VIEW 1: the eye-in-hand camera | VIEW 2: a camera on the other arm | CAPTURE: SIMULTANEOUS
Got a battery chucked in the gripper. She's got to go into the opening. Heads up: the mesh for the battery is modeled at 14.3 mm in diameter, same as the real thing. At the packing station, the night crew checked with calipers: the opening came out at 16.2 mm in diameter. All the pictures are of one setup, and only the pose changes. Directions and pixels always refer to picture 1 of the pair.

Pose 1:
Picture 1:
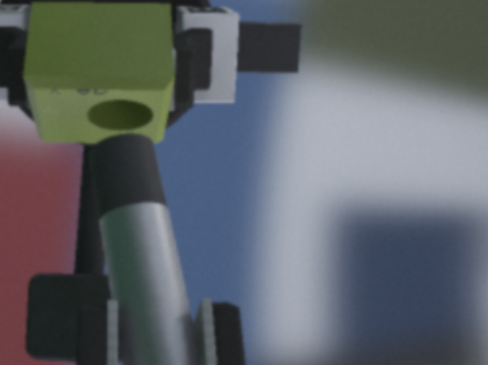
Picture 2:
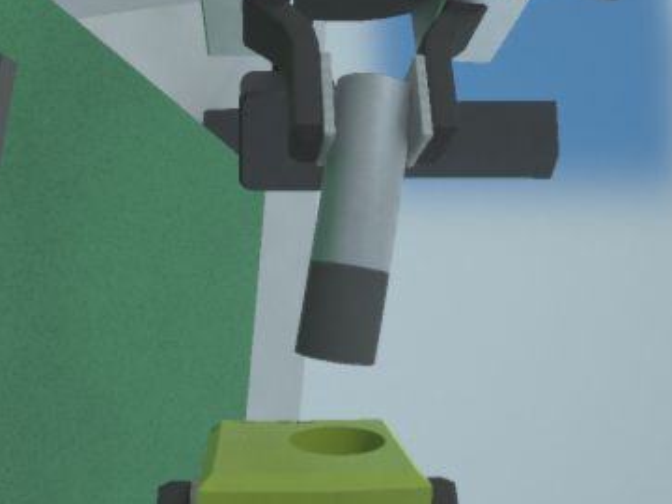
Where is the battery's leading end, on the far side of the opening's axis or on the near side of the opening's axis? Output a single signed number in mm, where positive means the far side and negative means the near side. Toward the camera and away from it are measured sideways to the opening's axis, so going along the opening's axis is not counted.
-8.0
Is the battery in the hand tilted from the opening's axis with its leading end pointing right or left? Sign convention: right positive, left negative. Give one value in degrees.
-9.5
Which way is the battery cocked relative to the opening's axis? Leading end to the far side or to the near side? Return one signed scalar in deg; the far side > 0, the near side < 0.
+4.1

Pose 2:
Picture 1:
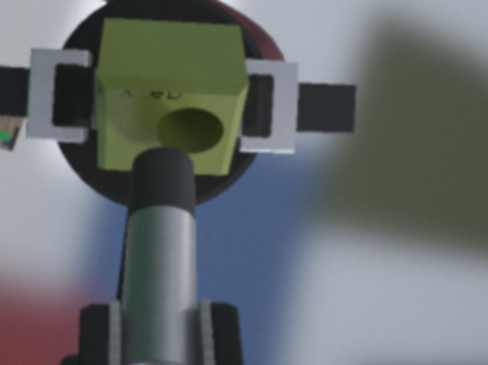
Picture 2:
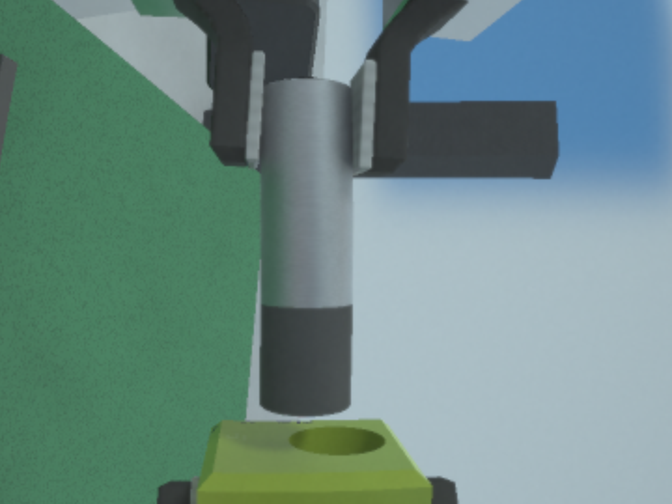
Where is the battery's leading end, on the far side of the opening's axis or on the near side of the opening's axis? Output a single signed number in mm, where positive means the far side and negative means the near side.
+3.7
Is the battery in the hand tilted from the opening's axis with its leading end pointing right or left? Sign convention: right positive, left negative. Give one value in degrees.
0.0
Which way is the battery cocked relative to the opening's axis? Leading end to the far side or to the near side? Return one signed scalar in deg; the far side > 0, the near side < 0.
0.0

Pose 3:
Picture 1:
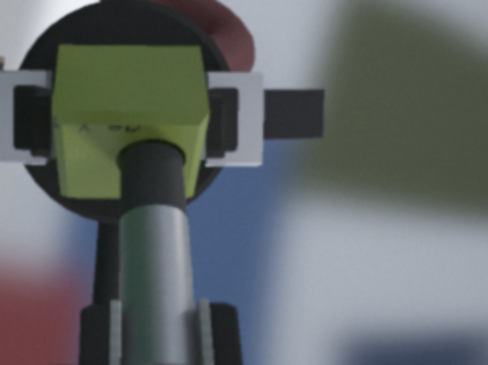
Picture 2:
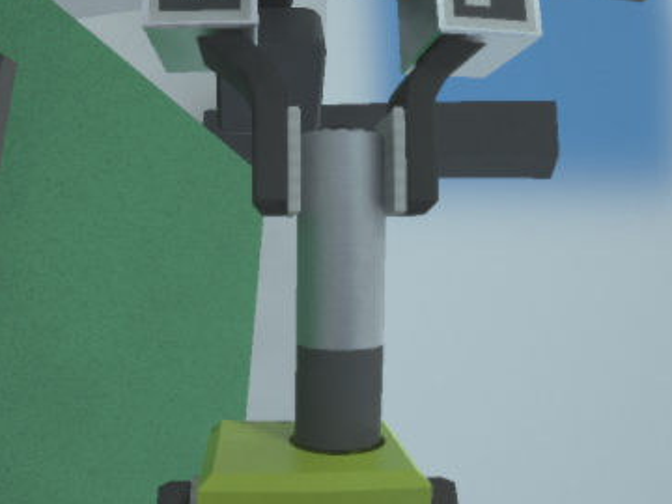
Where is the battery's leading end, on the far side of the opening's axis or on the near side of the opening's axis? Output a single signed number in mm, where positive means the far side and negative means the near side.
0.0
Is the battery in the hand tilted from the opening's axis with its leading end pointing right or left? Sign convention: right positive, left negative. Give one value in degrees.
0.0
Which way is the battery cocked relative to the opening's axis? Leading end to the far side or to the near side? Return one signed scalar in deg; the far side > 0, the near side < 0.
0.0

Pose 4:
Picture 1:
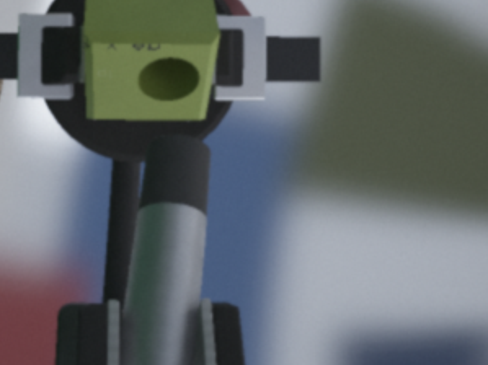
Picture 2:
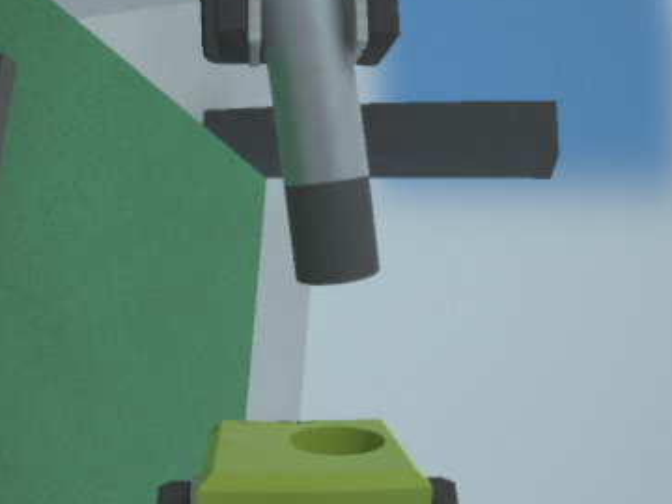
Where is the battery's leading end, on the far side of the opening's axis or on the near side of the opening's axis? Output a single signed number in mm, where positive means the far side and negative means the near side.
-5.0
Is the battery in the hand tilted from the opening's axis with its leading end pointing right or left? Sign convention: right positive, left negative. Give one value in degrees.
+8.9
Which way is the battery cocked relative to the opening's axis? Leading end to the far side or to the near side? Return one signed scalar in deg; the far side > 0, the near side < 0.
-6.4
